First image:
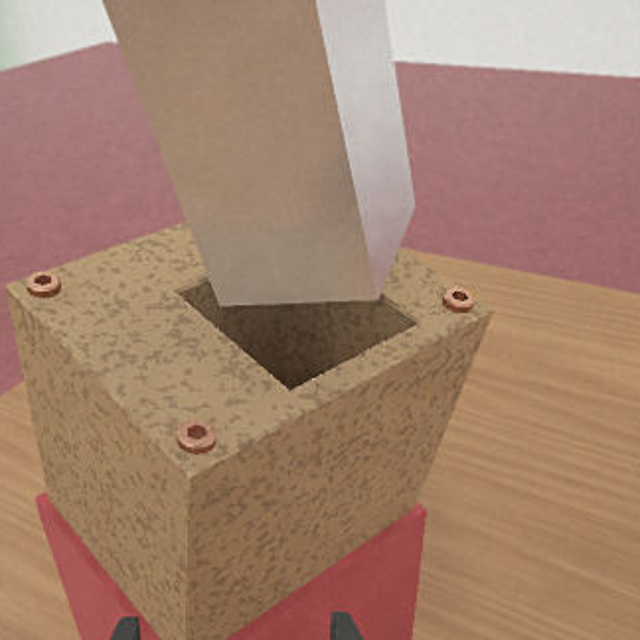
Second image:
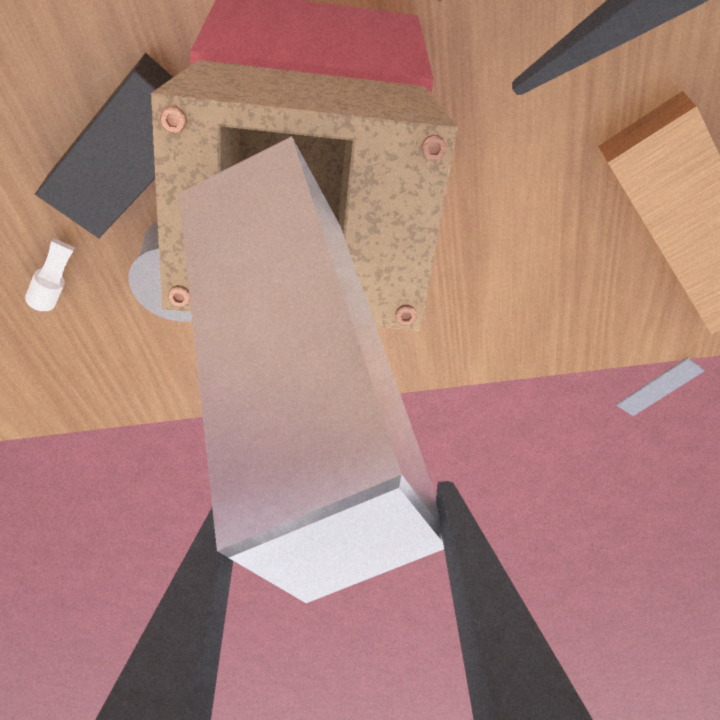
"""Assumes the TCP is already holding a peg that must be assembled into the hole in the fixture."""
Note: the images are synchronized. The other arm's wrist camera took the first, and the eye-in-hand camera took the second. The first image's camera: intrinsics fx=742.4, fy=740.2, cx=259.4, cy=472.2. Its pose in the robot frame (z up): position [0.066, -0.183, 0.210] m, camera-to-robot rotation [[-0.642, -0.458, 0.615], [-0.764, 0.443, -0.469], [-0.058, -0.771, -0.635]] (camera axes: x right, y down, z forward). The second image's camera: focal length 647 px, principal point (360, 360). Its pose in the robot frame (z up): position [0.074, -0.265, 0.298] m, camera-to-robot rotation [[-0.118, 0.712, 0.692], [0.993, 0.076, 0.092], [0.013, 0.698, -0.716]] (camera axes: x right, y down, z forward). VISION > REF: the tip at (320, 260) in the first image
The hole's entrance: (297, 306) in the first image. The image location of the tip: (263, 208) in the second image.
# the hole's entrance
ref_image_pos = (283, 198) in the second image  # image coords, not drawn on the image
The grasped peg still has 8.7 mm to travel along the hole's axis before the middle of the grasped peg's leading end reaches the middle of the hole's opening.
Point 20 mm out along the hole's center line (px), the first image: (312, 214)
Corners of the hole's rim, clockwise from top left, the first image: (177, 290), (303, 240), (417, 321), (290, 387)
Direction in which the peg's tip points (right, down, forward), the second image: [-0.24, -0.74, 0.62]
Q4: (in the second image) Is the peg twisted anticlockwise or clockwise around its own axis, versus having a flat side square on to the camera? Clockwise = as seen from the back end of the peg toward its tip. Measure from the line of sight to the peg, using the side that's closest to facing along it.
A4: Anticlockwise
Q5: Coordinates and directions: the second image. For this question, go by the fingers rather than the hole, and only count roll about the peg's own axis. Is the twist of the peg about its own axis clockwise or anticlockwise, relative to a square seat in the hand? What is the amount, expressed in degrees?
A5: 22° anticlockwise
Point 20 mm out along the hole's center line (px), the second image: (278, 224)
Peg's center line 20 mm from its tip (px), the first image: (294, 161)
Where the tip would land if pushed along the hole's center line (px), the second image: (266, 197)
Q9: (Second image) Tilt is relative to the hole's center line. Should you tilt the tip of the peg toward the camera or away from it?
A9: away
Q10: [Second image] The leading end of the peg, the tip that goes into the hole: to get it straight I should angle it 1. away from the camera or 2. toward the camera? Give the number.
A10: 1
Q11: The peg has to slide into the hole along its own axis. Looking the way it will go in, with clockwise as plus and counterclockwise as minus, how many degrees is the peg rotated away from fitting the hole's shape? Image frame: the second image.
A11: -30°
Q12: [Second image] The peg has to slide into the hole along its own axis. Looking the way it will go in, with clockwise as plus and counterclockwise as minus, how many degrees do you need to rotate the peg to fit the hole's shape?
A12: +30°
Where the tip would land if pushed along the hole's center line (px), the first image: (314, 297)
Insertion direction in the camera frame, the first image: [-0.09, 0.65, 0.76]
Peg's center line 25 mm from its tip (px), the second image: (279, 272)
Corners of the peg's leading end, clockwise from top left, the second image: (185, 192), (288, 140), (333, 222), (242, 266)
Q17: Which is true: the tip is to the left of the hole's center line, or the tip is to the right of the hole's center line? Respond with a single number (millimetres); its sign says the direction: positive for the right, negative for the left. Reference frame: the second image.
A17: -5
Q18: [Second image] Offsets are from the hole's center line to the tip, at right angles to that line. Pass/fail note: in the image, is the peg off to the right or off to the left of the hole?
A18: Off to the left
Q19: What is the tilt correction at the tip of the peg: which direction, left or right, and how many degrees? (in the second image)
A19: Right, 16°
